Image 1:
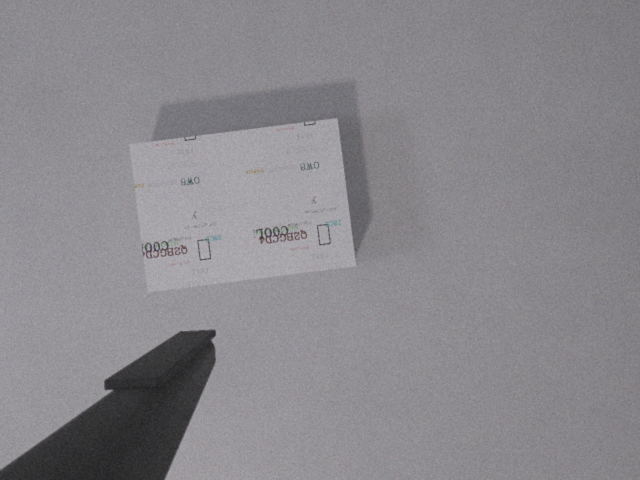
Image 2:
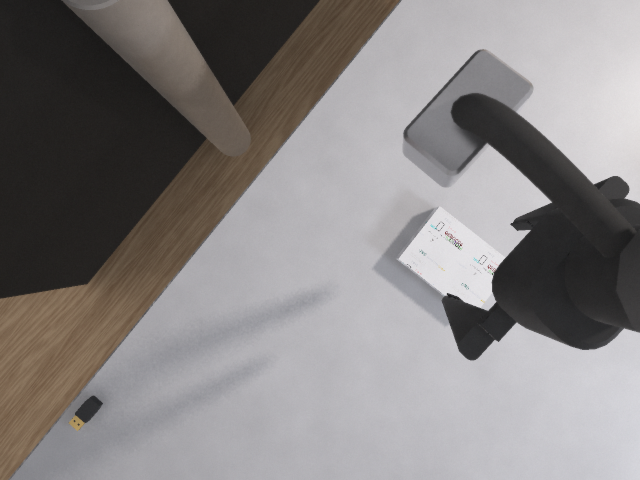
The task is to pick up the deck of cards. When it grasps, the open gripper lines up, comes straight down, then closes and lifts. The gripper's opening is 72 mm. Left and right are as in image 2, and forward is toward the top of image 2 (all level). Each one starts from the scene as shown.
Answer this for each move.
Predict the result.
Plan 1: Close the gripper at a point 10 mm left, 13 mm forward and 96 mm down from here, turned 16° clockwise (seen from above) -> A finger hits the deck of cards on the way in.
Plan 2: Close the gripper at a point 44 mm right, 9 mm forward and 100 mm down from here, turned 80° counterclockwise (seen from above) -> It slips out as the fingers close.
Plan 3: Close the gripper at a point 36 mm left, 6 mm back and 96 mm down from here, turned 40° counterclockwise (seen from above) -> It slips out as the fingers close.
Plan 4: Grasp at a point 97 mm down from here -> It's held firmly, and lifts cleanly.
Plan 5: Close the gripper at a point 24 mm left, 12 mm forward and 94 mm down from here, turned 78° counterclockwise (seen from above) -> A finger hits the deck of cards on the way in.
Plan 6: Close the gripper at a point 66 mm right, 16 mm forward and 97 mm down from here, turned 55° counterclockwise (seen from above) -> The fingers miss it, and close on air.
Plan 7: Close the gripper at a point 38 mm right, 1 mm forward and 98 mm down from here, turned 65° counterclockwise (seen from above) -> It slips out as the fingers close.
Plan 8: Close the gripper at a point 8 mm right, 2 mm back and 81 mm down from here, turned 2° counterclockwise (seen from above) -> The fingers miss it, and close on air.
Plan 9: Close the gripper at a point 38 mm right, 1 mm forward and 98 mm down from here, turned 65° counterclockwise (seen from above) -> It slips out as the fingers close.
